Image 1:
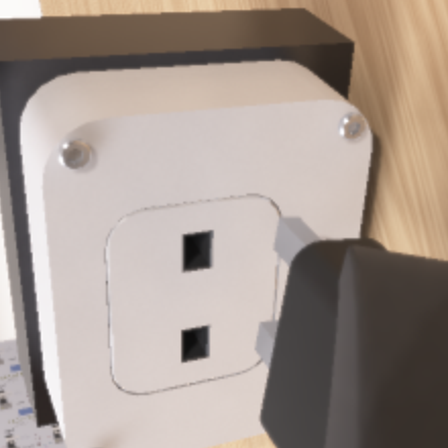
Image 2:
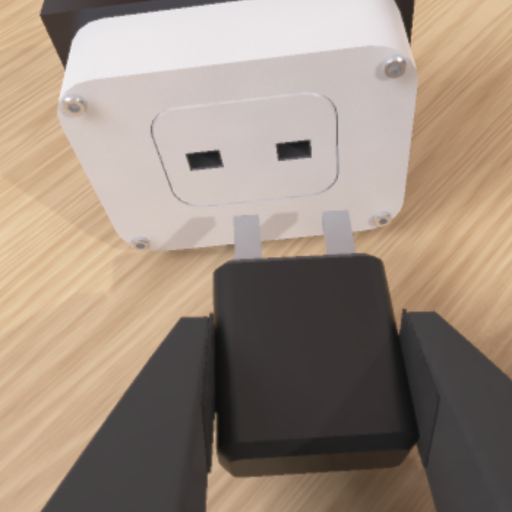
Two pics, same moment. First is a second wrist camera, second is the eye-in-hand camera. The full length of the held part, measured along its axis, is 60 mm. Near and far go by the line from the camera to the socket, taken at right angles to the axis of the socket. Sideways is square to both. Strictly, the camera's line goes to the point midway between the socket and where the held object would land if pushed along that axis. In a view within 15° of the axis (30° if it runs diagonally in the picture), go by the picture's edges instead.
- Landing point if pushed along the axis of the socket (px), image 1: (252, 253)
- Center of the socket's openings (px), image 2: (249, 155)
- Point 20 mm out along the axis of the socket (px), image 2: (251, 219)
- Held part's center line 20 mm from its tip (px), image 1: (324, 343)
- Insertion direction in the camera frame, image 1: [-0.42, -0.53, 0.74]
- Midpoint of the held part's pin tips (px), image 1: (274, 284)

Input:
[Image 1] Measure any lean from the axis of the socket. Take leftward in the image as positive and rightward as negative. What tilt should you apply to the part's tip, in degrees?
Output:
-2°
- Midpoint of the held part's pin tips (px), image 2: (290, 216)
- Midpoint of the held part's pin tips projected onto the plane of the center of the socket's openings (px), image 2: (287, 182)
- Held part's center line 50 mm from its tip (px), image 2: (312, 411)
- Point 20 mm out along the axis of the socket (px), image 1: (232, 359)
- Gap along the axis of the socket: 11.3 mm

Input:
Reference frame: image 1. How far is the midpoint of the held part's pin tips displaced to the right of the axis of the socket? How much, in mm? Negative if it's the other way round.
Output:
14.0

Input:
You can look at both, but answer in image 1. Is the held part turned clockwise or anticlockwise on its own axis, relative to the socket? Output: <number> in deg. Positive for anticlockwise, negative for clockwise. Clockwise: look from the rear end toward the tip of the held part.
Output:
-7

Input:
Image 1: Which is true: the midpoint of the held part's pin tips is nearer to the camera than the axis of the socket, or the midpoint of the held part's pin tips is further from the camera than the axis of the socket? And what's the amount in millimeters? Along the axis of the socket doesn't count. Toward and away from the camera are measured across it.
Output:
Nearer, 1.8 mm

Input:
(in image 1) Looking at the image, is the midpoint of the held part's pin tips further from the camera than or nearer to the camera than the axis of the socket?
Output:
Nearer
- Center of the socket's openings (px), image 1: (196, 299)
